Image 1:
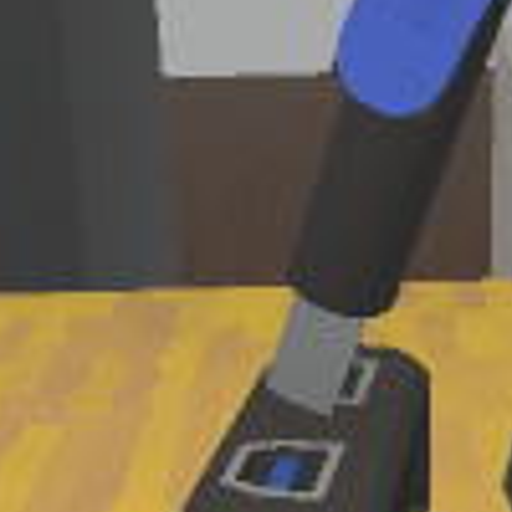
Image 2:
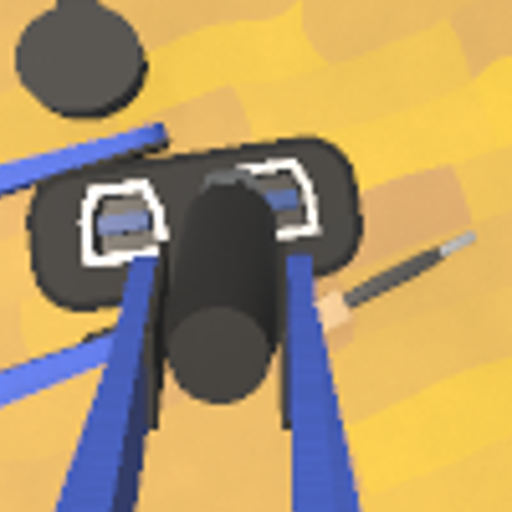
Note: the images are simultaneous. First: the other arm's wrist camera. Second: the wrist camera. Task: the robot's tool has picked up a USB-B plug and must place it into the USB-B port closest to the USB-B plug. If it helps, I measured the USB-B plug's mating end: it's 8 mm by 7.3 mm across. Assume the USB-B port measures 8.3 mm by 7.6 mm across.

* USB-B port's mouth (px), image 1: [324, 379]
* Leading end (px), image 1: [304, 386]
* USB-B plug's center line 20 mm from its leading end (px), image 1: [363, 218]
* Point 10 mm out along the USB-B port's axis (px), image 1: [321, 291]
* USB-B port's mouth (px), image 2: [272, 200]
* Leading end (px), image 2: [232, 197]
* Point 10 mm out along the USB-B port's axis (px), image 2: [274, 196]
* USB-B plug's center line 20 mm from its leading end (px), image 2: [228, 250]
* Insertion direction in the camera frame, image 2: [-0.01, 0.16, 0.99]
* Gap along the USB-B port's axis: 1.5 mm
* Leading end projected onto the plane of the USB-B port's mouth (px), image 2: [233, 198]
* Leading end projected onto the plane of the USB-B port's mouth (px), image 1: [304, 399]
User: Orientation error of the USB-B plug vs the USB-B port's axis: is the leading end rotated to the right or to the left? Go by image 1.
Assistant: Left
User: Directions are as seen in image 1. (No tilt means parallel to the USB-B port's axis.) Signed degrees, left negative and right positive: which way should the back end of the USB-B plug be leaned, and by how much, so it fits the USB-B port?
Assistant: -18.4°
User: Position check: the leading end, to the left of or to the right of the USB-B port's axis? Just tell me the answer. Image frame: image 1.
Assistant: Left
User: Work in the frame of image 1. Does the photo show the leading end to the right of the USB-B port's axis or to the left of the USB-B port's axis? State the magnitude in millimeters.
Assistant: 2.1 mm left
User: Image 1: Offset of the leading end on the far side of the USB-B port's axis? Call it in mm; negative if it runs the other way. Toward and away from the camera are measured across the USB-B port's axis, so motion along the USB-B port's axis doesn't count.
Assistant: -4.7
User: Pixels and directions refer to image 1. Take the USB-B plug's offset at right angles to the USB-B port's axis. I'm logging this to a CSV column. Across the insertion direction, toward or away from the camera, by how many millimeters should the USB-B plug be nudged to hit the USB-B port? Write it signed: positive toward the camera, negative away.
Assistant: -4.7
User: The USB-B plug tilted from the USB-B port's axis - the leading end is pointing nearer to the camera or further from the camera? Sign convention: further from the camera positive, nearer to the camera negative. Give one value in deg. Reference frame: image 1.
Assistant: 8.3
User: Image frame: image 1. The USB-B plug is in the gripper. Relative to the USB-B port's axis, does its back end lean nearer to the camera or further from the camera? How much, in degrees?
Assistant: 8.3 degrees nearer
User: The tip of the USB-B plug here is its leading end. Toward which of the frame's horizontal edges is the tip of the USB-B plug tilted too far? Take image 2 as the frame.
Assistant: Toward the top edge
